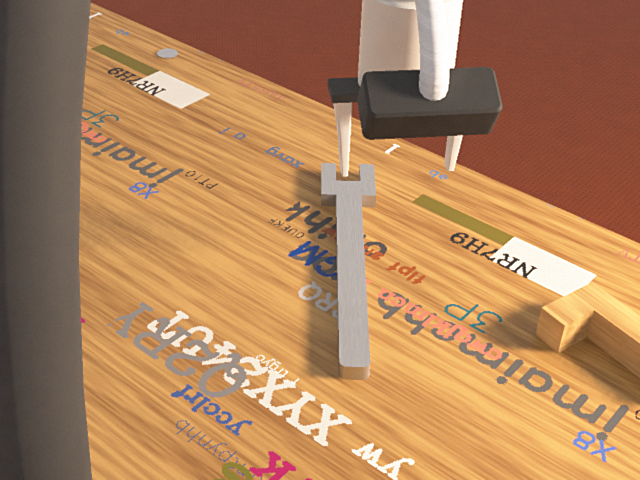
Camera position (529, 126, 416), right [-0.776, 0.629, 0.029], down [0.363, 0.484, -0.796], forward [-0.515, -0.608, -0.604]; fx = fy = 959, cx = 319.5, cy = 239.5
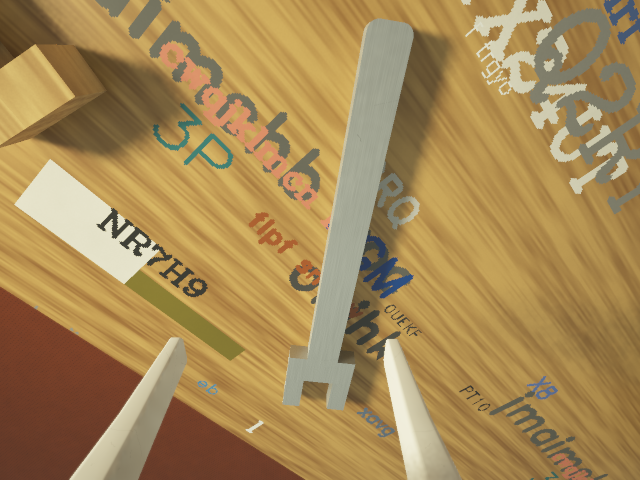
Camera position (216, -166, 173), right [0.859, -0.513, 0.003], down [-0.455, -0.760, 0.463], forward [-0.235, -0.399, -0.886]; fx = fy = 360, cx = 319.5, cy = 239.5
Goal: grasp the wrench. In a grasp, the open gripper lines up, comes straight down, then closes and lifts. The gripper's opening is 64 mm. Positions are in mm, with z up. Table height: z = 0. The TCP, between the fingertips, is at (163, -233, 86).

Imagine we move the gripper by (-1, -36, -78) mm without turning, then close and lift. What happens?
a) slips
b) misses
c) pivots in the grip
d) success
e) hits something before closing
d

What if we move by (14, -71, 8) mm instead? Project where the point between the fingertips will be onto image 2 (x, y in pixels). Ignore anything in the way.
(421, 472)

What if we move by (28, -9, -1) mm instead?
(376, 331)

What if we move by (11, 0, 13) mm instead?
(313, 369)

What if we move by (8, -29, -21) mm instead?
(347, 349)

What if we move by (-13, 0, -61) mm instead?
(273, 266)

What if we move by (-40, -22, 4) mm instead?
(224, 438)

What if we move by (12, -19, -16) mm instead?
(344, 337)

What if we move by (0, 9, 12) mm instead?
(263, 358)
